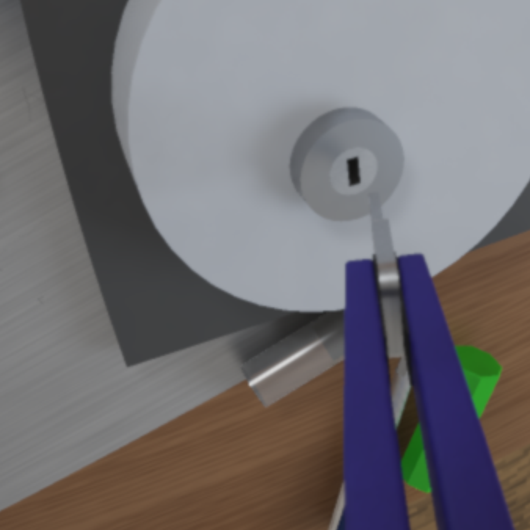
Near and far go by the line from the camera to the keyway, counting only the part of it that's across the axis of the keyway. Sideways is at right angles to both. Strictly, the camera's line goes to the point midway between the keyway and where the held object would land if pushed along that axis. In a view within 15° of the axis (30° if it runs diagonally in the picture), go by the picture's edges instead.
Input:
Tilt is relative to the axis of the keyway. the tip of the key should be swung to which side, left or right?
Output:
left
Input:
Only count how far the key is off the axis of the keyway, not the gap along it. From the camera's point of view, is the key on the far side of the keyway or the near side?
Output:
The far side
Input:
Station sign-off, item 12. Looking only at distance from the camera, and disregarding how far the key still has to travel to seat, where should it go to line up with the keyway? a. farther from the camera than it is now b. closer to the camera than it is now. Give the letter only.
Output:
b
